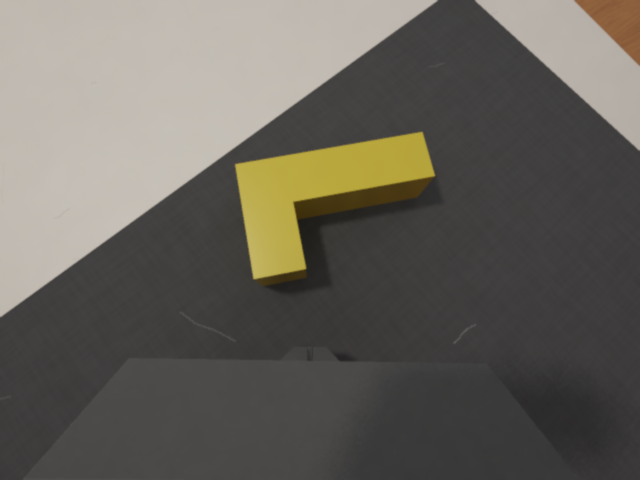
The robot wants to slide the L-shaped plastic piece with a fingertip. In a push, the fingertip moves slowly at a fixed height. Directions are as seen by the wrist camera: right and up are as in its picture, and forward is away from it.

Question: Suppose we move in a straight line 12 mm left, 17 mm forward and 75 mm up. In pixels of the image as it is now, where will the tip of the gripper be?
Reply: (286, 187)

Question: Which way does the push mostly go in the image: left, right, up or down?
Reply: up

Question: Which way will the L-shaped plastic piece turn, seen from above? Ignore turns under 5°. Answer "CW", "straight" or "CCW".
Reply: CW
